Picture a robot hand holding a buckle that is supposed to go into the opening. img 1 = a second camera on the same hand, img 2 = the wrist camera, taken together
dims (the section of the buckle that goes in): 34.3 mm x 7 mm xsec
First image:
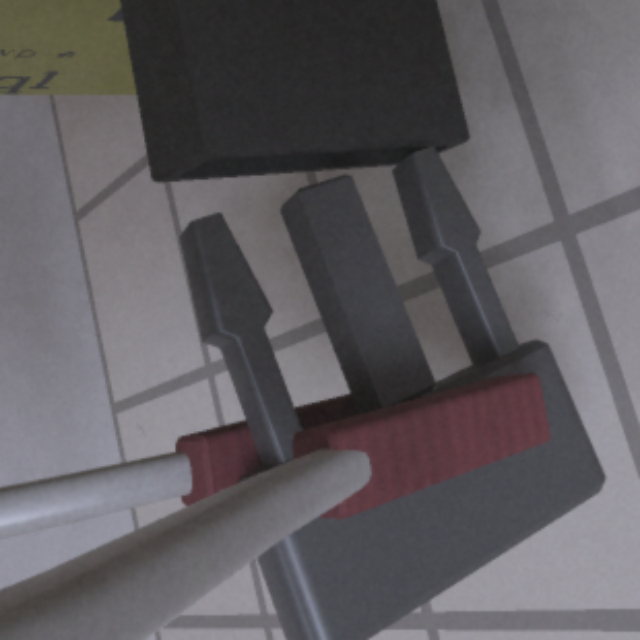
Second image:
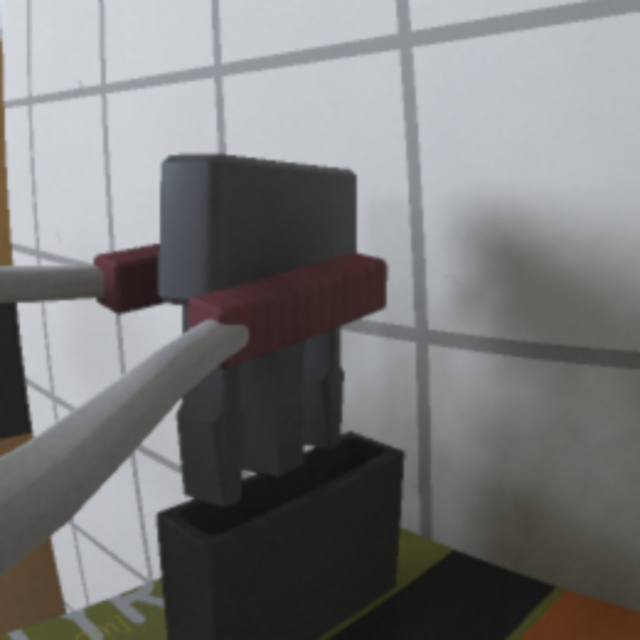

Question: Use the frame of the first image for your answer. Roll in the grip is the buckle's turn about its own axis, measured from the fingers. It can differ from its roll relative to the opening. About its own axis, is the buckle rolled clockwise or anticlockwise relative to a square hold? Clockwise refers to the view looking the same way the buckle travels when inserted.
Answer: anticlockwise
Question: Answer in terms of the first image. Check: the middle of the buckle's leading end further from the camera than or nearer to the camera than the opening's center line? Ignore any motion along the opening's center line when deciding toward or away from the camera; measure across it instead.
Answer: nearer
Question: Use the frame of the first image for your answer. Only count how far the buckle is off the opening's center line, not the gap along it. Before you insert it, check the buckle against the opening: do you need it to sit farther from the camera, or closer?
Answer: Farther
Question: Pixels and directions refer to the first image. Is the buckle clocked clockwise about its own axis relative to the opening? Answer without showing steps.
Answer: no
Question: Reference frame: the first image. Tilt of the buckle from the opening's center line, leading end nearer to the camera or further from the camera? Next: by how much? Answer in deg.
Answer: further, 1°
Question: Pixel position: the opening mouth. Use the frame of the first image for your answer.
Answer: [326, 160]
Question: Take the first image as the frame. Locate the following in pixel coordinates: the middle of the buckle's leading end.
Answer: [313, 189]
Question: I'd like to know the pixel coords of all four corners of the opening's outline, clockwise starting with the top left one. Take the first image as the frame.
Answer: [175, 178], [211, 158], [452, 145], [412, 161]
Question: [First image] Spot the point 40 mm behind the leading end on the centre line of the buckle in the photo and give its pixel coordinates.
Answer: [449, 531]
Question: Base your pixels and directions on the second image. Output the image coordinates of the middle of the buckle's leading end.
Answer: [270, 468]
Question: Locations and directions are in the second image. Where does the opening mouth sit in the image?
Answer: [290, 482]
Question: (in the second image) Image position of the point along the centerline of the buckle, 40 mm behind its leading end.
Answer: [271, 190]
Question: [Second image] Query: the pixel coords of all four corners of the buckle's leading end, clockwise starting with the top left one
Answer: [181, 494], [302, 437], [341, 443], [227, 507]
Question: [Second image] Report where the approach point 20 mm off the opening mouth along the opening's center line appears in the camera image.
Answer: [289, 358]
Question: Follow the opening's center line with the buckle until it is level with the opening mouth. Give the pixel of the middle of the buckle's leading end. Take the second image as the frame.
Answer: [270, 488]
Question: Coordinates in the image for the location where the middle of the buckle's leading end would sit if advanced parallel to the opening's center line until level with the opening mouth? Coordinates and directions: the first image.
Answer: [307, 160]
